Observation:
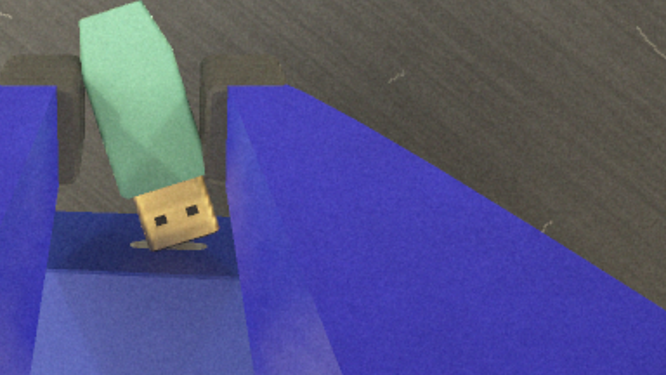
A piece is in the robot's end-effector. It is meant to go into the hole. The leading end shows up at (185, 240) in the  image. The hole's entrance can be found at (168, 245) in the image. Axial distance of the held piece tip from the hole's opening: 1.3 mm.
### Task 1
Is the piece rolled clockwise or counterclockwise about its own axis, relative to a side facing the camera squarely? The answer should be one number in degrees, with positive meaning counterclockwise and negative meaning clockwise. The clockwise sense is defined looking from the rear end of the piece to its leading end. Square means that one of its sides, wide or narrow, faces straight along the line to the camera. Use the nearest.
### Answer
-3
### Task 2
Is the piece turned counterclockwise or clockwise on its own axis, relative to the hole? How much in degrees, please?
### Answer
11° counterclockwise
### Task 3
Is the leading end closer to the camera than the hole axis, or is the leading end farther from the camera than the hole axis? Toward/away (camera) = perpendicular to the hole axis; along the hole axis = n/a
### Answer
closer
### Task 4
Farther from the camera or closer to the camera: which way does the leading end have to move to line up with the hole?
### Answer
farther
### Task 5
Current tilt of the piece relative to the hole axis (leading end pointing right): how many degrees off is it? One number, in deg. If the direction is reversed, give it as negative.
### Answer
17
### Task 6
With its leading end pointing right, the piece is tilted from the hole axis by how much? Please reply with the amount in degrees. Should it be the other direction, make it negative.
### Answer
17
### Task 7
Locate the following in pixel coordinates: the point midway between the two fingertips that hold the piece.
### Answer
(142, 99)
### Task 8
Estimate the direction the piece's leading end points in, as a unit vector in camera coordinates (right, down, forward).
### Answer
[0.31, 0.94, 0.13]
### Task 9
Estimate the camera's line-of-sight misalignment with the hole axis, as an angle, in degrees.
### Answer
75
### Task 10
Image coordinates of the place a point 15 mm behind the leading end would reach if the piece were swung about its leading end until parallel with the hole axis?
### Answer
(184, 109)
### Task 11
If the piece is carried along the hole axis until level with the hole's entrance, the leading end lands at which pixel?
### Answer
(185, 251)
